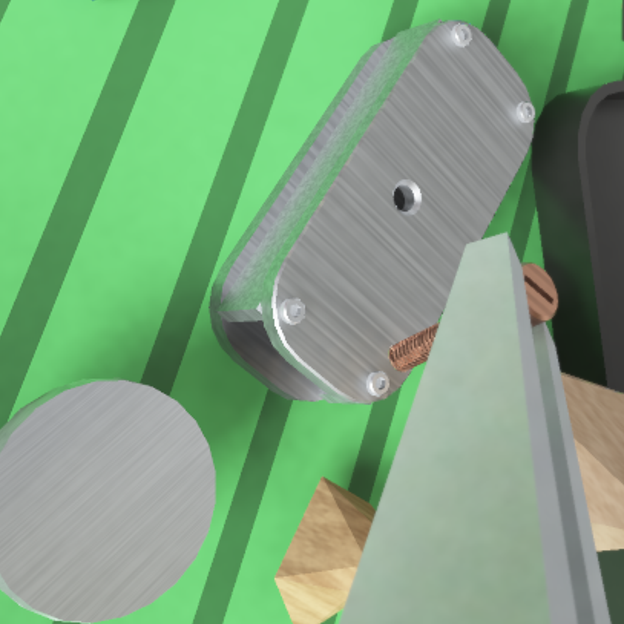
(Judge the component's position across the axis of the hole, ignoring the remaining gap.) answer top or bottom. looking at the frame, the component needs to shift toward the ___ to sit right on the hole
top
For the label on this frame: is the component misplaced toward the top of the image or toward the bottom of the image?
Bottom
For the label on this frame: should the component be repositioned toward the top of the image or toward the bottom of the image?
Top
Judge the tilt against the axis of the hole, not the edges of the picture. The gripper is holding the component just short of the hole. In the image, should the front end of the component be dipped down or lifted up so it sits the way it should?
up
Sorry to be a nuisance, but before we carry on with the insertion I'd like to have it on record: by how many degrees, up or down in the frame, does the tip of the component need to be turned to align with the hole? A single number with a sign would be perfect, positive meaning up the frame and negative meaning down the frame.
+18°
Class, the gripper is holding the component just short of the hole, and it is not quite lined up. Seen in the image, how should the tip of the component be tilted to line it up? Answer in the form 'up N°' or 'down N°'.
up 18°
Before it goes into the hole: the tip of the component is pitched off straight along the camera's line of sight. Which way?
Toward the lens
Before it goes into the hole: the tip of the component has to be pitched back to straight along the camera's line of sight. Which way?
Away from the lens
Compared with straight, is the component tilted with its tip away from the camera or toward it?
It's tilted with its tip toward the camera.
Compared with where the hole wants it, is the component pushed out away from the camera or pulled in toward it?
Pulled in
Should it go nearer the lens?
No
